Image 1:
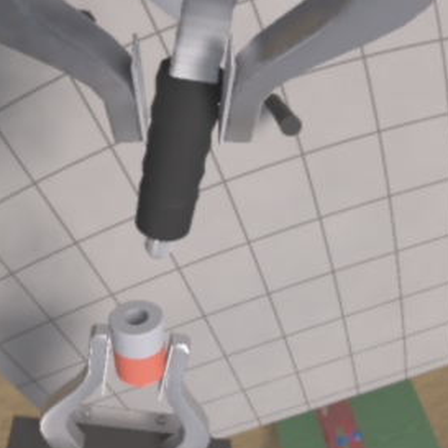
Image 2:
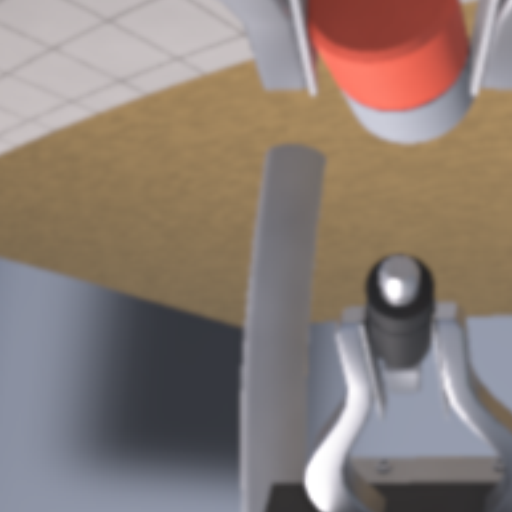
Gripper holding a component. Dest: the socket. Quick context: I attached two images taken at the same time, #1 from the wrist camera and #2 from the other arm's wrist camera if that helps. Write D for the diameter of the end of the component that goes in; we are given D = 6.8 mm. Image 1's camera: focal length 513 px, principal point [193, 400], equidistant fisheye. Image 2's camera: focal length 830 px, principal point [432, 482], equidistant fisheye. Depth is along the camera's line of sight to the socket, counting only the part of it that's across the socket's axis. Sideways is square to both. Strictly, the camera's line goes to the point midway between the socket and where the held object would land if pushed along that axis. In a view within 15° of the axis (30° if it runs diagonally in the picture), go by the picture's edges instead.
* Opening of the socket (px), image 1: [136, 316]
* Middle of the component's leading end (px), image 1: [157, 252]
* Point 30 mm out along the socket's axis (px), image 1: [129, 236]
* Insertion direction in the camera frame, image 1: [-0.01, 0.63, 0.78]
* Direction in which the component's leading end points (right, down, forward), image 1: [-0.18, 0.54, 0.82]
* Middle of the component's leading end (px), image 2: [399, 269]
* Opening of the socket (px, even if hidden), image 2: [413, 86]
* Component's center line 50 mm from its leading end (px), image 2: [402, 345]
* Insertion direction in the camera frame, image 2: [-0.14, 0.01, -0.99]
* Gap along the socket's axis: 35.6 mm
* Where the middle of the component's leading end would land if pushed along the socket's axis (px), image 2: [349, 204]
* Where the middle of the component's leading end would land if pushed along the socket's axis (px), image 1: [161, 354]
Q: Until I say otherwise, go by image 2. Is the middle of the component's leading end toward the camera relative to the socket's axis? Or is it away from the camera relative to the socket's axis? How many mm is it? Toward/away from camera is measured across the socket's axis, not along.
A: Toward, 11.4 mm
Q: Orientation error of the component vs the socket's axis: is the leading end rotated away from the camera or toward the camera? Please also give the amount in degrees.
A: Away, 1°
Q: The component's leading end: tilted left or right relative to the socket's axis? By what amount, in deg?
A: Right, 11°
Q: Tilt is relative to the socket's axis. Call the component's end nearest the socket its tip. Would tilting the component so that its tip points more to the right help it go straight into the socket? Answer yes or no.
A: no
